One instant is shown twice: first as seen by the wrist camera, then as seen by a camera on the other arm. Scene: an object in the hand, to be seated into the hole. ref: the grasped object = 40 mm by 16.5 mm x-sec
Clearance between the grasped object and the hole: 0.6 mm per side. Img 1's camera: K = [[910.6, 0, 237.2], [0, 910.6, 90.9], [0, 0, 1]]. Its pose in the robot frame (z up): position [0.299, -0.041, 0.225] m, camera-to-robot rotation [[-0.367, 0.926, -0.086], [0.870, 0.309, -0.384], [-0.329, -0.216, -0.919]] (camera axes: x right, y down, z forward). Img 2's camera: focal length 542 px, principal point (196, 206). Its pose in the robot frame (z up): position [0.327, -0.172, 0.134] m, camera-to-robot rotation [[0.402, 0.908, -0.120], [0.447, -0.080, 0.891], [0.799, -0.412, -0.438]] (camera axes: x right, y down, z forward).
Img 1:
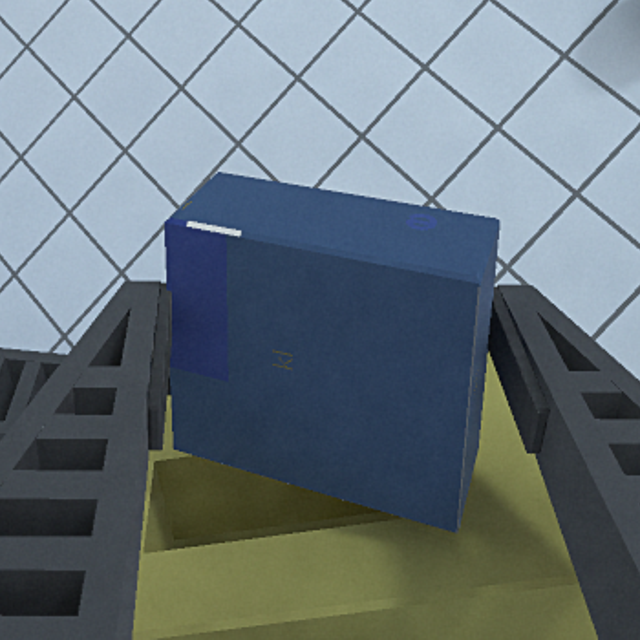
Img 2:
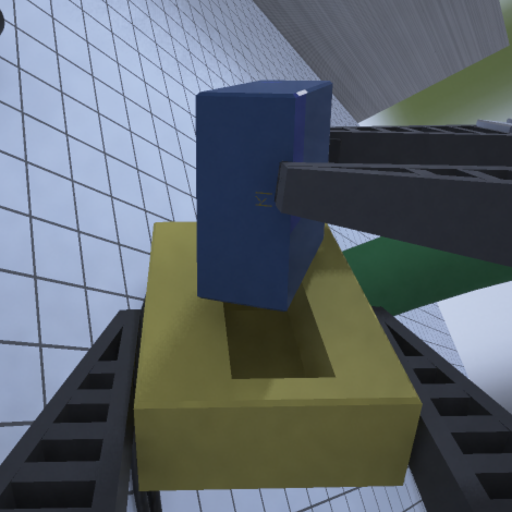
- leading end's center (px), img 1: (325, 452)
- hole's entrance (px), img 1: (288, 485)
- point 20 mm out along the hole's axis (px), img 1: (265, 371)
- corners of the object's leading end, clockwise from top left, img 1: (222, 387), (473, 453), (453, 532), (178, 450)
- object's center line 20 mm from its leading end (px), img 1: (328, 331)
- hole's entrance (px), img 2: (266, 306)
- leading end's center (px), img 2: (268, 266)
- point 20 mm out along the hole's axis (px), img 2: (272, 218)
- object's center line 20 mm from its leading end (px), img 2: (271, 172)
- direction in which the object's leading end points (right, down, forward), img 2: [0.01, 0.96, 0.28]
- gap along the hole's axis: 5.8 mm
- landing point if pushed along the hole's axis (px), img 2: (267, 289)
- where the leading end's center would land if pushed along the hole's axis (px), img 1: (331, 484)
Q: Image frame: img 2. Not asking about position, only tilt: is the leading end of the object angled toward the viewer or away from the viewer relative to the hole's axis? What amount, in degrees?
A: 9° toward
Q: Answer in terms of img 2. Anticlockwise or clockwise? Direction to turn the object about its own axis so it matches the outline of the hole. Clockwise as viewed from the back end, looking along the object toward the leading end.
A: anticlockwise
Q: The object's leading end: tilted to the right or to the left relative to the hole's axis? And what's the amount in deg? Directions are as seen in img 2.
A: 2° right
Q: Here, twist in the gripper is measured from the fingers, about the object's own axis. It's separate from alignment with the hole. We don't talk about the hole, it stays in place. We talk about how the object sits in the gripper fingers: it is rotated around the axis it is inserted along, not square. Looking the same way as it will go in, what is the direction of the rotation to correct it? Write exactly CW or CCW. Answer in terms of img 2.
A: CCW
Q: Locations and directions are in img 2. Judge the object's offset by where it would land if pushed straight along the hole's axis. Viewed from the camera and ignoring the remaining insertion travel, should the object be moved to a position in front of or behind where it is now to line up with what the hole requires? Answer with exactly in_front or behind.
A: in_front
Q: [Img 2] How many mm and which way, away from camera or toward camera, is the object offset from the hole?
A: 6.3 mm away from the camera.
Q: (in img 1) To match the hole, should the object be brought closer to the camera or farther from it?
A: Farther
